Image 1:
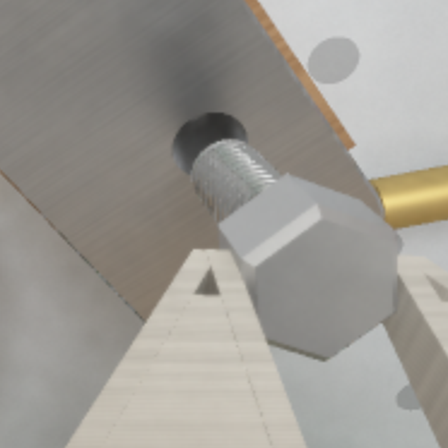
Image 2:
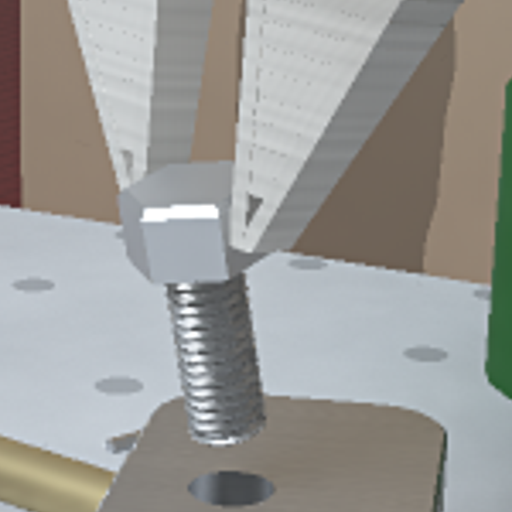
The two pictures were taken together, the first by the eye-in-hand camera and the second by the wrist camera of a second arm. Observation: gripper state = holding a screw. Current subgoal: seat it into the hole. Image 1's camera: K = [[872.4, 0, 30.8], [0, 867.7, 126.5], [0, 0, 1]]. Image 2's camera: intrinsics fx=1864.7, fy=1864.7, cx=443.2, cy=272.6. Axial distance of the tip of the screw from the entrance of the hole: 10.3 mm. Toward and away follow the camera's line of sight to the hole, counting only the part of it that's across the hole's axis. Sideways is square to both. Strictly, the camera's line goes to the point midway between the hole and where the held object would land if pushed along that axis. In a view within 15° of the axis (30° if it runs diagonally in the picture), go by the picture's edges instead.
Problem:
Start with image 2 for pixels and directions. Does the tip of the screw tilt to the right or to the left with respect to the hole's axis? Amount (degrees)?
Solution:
9° right

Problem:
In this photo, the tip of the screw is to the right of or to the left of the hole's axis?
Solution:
Left

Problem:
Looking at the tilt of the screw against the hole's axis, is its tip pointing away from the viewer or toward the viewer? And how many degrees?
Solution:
7° away

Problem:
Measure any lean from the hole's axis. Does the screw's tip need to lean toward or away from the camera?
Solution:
It needs to lean toward the camera.

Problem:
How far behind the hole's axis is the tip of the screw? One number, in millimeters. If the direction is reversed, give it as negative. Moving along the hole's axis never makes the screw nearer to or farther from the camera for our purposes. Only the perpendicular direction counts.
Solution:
-1

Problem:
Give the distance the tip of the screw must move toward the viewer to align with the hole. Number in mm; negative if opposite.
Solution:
-1
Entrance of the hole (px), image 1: (209, 145)
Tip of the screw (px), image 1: (226, 172)
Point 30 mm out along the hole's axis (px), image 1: (260, 252)
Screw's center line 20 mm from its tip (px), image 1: (268, 223)
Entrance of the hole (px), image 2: (231, 488)
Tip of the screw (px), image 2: (228, 427)
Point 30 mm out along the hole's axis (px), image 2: (237, 301)
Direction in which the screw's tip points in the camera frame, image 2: [0.09, 0.90, 0.42]
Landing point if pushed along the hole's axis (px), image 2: (226, 490)
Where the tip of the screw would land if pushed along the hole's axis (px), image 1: (210, 140)
